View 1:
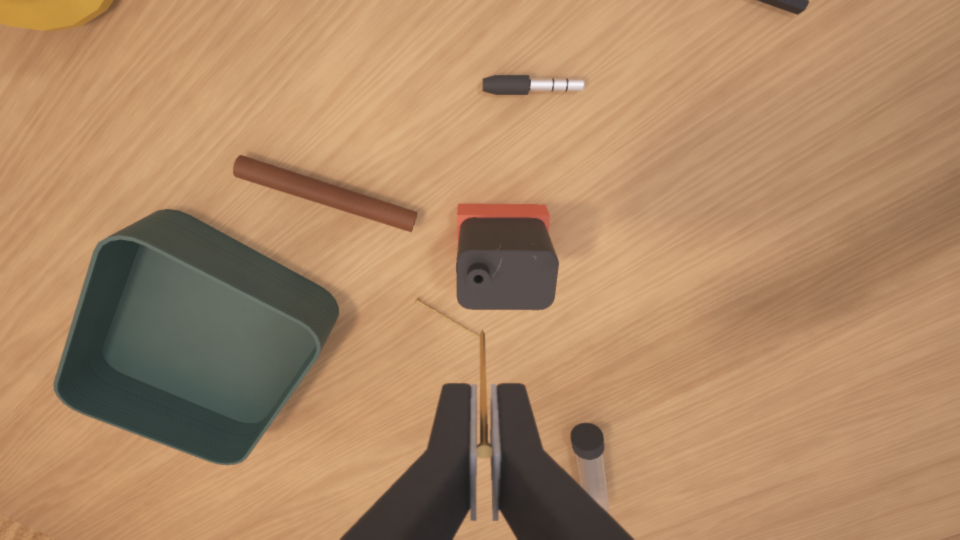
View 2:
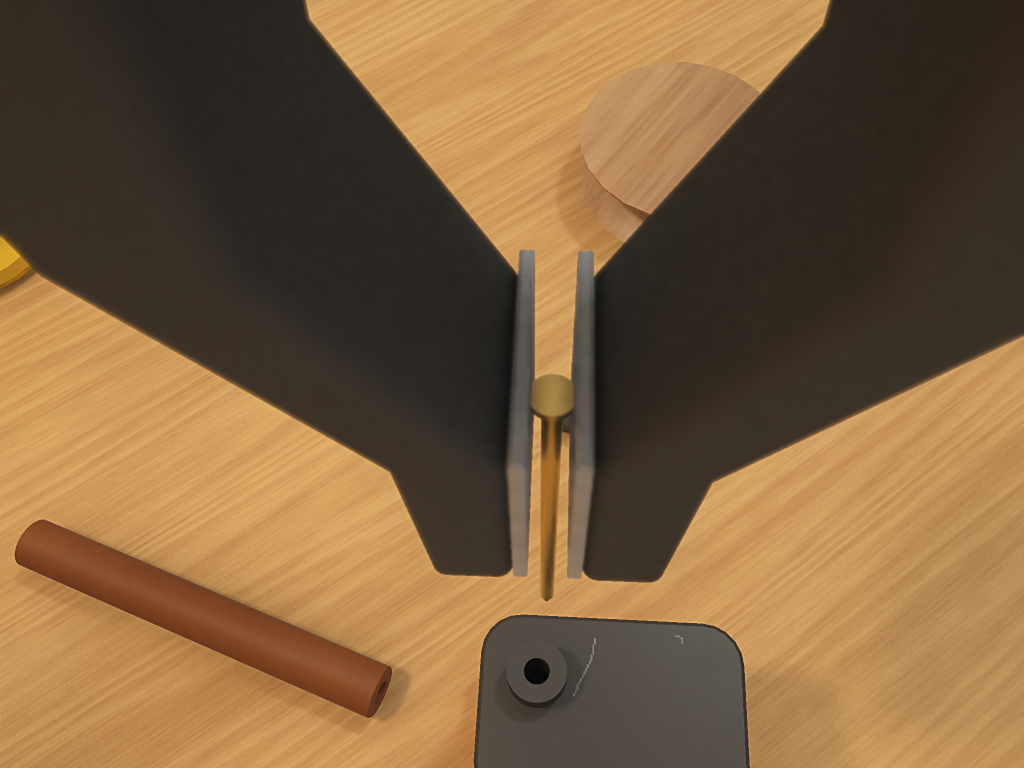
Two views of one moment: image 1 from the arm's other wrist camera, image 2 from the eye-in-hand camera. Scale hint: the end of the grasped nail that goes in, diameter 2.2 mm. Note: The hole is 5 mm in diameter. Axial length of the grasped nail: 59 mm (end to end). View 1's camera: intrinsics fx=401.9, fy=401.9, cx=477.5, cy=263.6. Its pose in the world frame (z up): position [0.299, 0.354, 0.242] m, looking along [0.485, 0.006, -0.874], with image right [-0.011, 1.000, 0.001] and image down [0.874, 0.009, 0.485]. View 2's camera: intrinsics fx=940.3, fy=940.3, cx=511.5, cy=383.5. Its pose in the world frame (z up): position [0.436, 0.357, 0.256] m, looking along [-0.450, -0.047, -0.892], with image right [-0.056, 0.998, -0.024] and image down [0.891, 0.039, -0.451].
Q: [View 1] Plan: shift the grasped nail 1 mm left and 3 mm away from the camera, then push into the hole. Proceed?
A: No. Swing the grasped nail's back end 6 deg away from the camera, pivoting on its tip. Then make that move, and slide it straight in.
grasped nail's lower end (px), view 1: (482, 330)
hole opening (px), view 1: (478, 279)
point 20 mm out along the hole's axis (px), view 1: (478, 301)
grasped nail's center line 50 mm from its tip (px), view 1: (483, 425)
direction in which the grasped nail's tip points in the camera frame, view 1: [0.00, -0.40, 0.92]
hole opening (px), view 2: (536, 671)
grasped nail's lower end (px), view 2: (546, 600)
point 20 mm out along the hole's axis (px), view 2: (536, 650)
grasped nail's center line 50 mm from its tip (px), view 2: (551, 441)
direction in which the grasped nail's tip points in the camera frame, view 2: [0.02, 0.54, 0.84]
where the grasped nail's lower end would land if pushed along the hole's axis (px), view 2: (544, 656)
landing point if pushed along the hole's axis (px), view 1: (481, 274)
